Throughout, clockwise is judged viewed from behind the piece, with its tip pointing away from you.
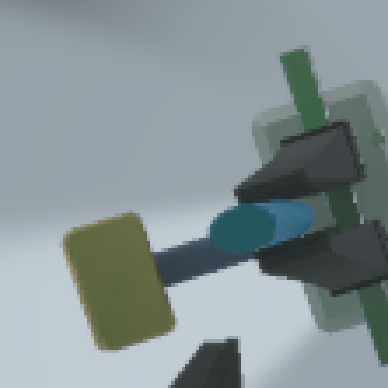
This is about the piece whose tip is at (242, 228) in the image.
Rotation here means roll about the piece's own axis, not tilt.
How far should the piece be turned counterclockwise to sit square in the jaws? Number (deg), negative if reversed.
-5
